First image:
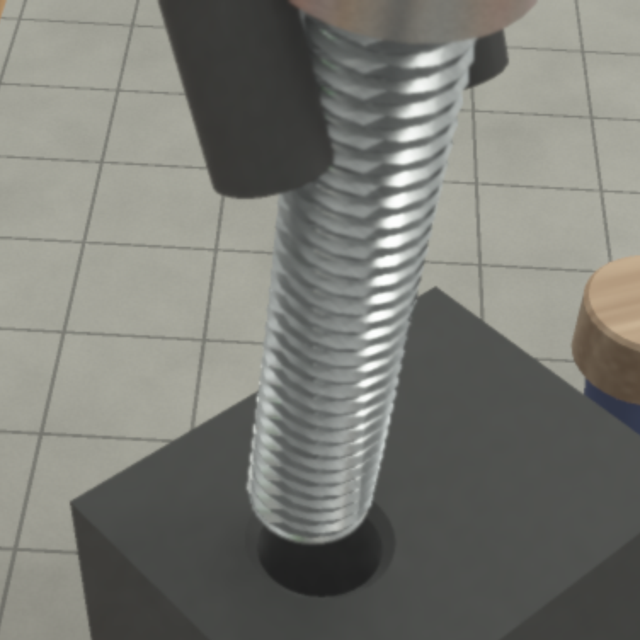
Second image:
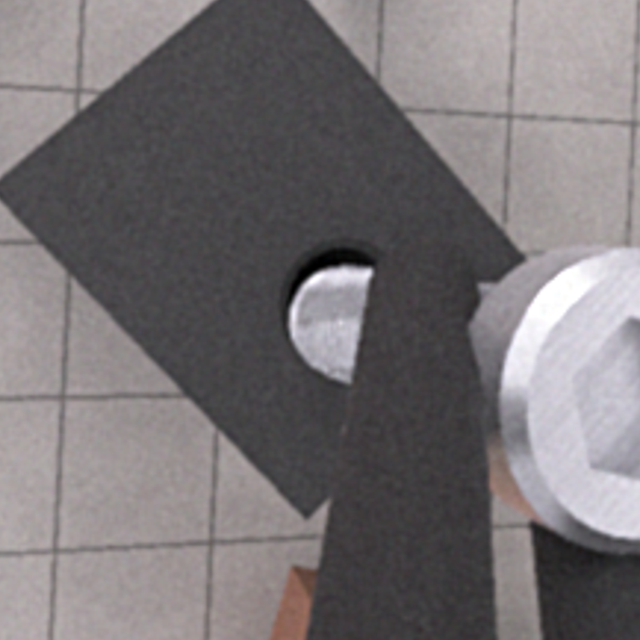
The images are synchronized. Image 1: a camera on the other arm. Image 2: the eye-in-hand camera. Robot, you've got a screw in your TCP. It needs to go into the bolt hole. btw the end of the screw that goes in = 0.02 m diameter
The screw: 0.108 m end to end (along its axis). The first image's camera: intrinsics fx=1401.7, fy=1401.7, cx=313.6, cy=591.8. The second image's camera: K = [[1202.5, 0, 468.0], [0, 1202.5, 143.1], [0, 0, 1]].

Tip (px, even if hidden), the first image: x=308, y=496
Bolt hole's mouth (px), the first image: x=320, y=539
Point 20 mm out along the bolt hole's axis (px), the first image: x=325, y=455
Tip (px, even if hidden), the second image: x=340, y=319
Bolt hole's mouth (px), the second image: x=343, y=302
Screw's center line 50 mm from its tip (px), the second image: x=439, y=346
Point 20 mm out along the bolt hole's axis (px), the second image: x=367, y=317
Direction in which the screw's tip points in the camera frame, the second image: [-0.38, 0.06, 0.92]
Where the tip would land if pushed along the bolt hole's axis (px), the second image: x=332, y=313
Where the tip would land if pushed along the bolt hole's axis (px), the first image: x=307, y=528
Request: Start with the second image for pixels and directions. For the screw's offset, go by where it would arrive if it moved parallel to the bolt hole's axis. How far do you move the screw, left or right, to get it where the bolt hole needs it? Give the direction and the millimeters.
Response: 2.2 mm right
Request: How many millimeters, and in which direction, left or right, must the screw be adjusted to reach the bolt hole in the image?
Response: 2.2 mm, right
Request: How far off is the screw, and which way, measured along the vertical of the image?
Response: 2.1 mm toward the bottom
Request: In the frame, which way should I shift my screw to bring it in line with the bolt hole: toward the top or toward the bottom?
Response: top
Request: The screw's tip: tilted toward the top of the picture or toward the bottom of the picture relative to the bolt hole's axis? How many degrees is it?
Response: Down, 4°
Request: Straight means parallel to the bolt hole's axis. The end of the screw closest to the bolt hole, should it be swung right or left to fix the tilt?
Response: It should be swung right.
